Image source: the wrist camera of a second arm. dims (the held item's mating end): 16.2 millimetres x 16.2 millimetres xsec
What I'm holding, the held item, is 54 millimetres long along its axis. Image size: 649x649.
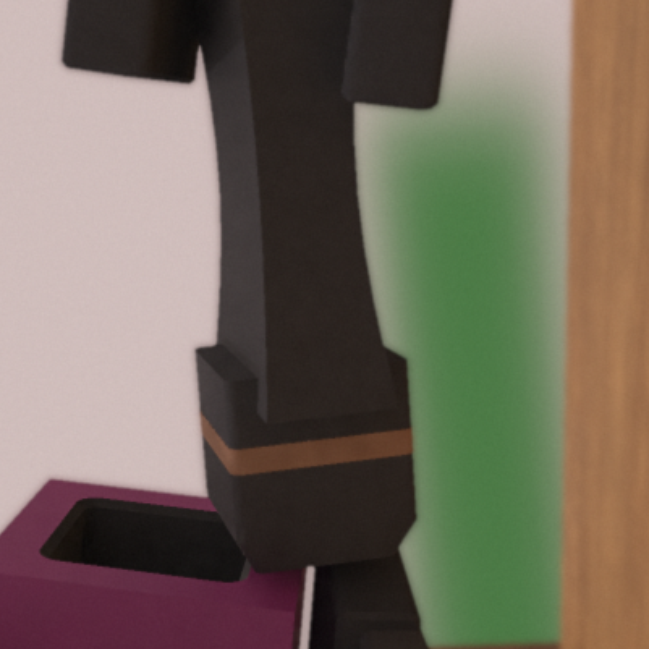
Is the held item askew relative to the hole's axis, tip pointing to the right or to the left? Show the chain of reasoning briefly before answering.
Tip at (309, 541)
30 mm back along its center line: (285, 219)
If it were straight, that would be at (337, 219)
The difference has a component of 51.8 px to the left
At about 11.25 px/mm, that's 51.8 / 11.25 = 4.6 mm
Its back end leans asin(4.6 / 30) = 9° that way, so its tip points to the right
Answer: right

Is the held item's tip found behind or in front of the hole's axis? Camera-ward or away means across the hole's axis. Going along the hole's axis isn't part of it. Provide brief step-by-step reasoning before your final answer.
Tip at (309, 541), hole at (156, 536)
Gap along the axis ≈ 1.3 mm
Pushed straight in, it lands at (307, 554)
Its miss has a component of 3.3 px toward the viewer
Scale that way ≈ 3.64 px/mm
Offset = 3.3 / 3.64 = 0.9 mm
Answer: in front

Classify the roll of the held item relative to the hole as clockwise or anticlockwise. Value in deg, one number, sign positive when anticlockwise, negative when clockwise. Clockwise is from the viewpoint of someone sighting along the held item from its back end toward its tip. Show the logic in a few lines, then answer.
Across its tip, its midline runs from (241, 550) to (375, 532)
Matched to the hole, that would run from (240, 542) to (378, 539)
So it's rolled about 18° anticlockwise
Answer: 18

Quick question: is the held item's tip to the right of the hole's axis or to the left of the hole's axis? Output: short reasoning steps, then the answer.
Tip at (309, 541), hole at (156, 536)
Gap along the axis ≈ 1.3 mm
Pushed straight in, it lands at (307, 554)
Its miss has a component of 152.5 px to the right
Scale that way ≈ 10.73 px/mm
Offset = 152.5 / 10.73 = 14.2 mm
Answer: right

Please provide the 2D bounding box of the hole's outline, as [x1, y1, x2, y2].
[44, 498, 256, 580]

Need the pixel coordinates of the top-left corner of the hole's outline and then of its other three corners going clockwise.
(87, 498), (256, 519), (237, 580), (44, 555)

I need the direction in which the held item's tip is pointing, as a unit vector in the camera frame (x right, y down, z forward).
[0.09, 0.99, 0.14]

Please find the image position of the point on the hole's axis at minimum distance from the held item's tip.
(157, 523)
